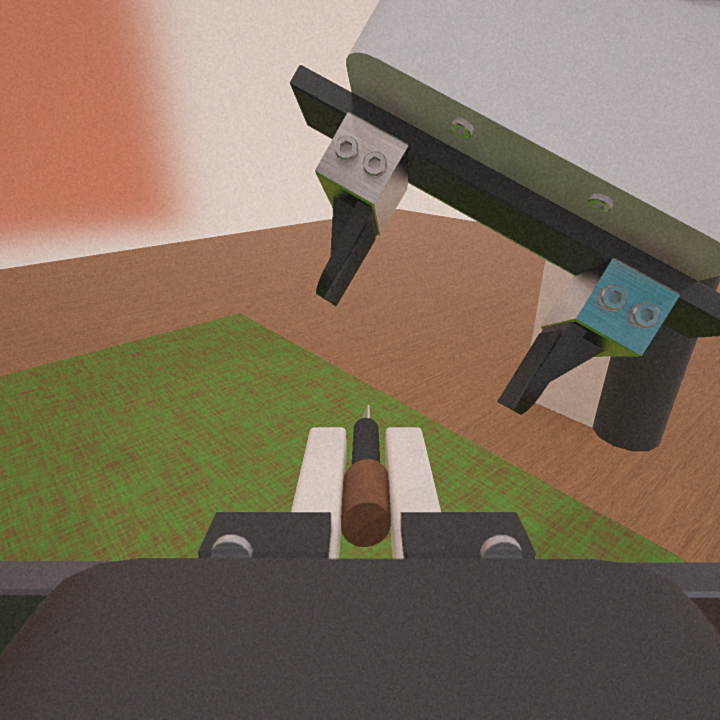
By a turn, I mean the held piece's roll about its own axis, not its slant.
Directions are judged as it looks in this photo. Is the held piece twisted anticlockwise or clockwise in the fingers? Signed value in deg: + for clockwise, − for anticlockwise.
24
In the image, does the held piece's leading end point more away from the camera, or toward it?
Away
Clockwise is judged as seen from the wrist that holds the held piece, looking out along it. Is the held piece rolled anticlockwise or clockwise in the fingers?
Clockwise
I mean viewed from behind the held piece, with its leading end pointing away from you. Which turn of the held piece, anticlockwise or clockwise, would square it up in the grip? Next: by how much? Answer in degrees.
24° anticlockwise
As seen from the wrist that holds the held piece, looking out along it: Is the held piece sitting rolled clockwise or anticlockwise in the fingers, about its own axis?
Clockwise
